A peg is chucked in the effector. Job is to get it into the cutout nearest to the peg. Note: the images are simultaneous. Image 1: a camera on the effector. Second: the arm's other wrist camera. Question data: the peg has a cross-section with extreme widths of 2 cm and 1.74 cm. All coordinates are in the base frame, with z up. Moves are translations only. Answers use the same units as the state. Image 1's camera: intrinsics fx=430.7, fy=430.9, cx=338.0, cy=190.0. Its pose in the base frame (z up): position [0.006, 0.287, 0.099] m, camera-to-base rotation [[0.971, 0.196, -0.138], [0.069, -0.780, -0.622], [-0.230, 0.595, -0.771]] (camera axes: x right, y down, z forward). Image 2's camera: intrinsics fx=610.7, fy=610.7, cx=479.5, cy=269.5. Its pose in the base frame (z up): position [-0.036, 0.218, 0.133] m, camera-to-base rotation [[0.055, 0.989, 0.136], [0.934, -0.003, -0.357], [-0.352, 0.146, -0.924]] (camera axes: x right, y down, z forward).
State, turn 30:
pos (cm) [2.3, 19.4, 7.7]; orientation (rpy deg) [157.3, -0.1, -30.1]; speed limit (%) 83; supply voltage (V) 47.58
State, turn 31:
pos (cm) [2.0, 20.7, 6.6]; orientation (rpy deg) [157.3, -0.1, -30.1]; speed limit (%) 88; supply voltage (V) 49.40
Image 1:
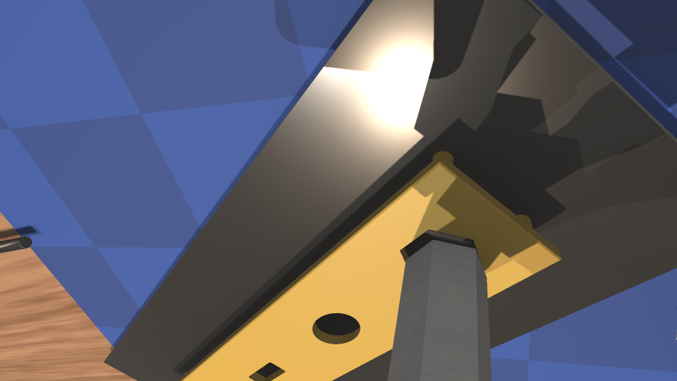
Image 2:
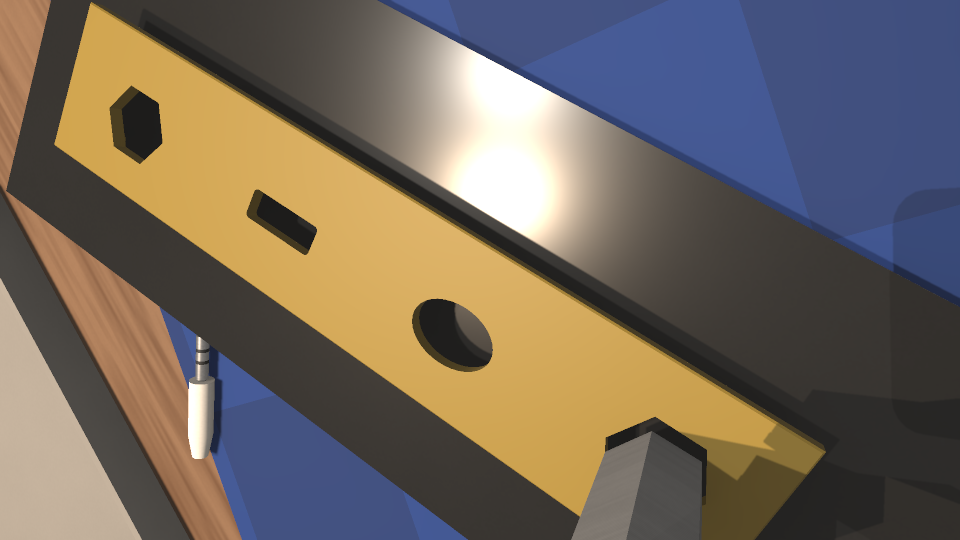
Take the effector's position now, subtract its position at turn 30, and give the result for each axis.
[-0.3, 1.3, -1.1]
